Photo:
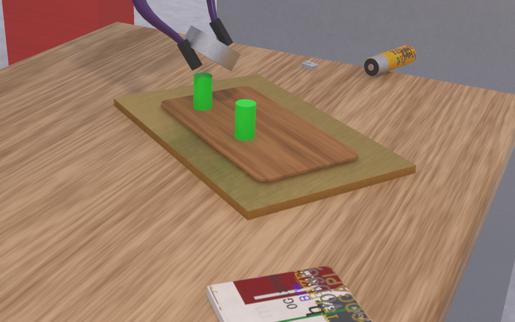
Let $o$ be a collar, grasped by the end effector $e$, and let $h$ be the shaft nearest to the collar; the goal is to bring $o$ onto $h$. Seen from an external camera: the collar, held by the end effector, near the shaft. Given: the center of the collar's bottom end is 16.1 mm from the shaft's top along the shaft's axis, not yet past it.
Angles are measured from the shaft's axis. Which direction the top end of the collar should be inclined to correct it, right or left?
It should be inclined to the left.
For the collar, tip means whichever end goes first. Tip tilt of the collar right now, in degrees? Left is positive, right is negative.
+28.8°
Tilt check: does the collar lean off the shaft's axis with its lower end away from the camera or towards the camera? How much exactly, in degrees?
towards, 18.3°
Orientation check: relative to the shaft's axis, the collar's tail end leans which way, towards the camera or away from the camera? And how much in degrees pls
away, 18.3°
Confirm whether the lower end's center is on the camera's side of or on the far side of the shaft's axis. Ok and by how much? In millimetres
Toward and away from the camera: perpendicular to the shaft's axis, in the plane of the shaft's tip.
Can't tell exactly from this view: probably between 1 mm to the camera's side and 11 mm to the far side. I'd look again from closer, or from another side.
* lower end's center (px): (206, 57)
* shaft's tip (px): (203, 75)
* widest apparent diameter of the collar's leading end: 58 px
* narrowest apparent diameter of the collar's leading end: 1 px
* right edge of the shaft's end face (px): (212, 75)
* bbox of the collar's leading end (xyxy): [181, 42, 231, 71]
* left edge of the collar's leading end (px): (181, 42)
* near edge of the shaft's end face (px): (202, 78)
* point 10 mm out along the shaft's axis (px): (203, 64)
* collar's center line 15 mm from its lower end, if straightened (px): (206, 40)
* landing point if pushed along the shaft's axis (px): (206, 74)
